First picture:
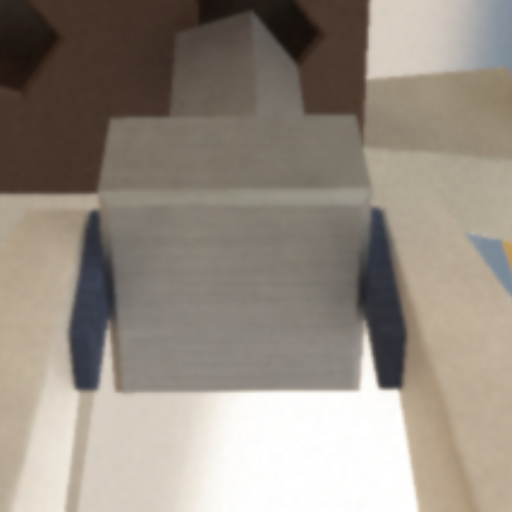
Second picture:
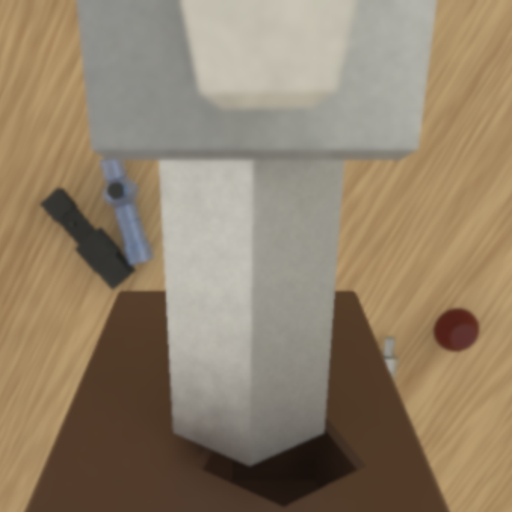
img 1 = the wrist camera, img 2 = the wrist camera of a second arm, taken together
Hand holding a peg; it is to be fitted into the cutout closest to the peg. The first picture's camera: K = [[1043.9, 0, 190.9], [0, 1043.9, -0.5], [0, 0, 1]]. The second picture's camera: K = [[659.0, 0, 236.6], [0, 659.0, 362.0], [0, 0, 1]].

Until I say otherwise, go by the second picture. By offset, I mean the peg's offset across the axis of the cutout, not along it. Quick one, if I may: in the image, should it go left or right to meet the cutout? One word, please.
right
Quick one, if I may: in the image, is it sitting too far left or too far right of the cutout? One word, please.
left
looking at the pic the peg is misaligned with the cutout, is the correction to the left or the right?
to the right
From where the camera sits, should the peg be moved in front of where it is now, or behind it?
in front
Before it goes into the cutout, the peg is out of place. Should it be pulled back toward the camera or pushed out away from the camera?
Pulled back
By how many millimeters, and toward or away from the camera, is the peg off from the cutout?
2.8 mm away from the camera.
